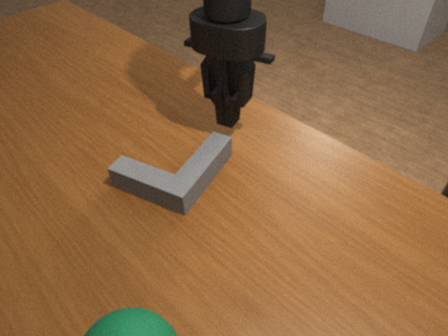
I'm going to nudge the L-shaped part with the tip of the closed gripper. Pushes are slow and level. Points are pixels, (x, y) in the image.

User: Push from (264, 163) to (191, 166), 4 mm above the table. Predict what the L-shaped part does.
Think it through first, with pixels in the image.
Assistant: In the image, it goes mostly left.
The center of mass is at (177, 174). Projected to the push's height, it's at (178, 180).
The push's line passes above the center of mass.
Pushing left, above the center of mass, turns it counterclockwise.
Answer: It slides, and turns counterclockwise by about 30° (seen from above).
